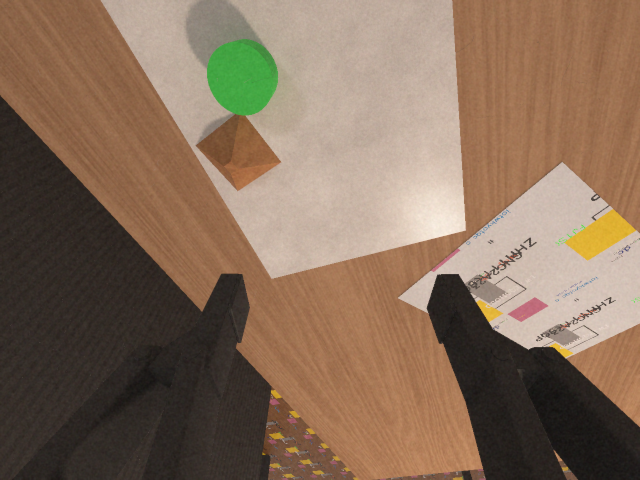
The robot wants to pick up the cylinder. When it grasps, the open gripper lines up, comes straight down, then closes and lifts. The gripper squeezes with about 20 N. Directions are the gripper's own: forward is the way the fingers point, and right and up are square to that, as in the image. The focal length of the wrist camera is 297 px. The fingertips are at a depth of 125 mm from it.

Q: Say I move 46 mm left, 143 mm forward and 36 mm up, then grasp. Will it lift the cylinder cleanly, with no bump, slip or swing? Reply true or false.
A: false

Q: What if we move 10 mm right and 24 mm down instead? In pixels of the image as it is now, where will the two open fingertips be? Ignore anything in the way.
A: (275, 326) and (441, 326)

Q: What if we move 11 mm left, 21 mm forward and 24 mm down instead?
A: (241, 292) and (388, 292)

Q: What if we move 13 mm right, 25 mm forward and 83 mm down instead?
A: (294, 350) and (412, 351)

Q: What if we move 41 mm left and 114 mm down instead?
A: (211, 411) and (330, 411)

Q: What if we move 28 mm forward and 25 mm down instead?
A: (264, 283) and (406, 284)

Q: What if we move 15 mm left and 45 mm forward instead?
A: (235, 229) and (378, 229)

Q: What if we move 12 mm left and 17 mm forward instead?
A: (228, 264) and (395, 265)

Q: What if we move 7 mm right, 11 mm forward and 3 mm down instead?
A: (268, 277) and (438, 277)
